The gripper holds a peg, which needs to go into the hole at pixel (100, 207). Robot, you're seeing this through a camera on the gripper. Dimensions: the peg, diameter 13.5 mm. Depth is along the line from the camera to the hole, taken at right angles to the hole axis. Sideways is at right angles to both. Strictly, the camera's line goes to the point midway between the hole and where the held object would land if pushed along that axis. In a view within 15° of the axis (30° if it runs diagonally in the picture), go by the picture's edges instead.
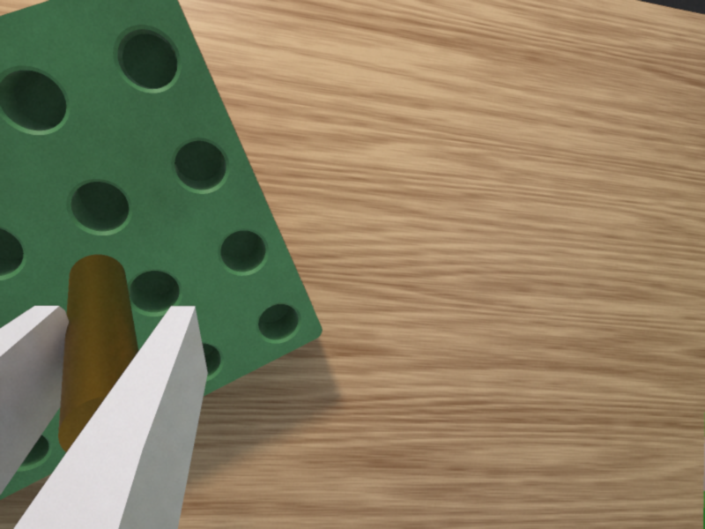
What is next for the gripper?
Swing the peg's tail end 8° to the left, pivoting on its tip. Shift the peg 6.6 mm to the left and 12.8 mm toward the viewer. Then guide it straight in.
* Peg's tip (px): (98, 277)
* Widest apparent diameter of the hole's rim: 59 px
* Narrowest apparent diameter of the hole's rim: 49 px
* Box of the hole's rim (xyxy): [70, 182, 128, 232]
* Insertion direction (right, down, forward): [-0.35, -0.36, 0.87]
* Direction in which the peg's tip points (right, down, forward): [-0.47, -0.40, 0.79]
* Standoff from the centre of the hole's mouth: 19.9 mm
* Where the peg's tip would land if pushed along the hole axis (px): (107, 252)
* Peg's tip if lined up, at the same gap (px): (89, 226)
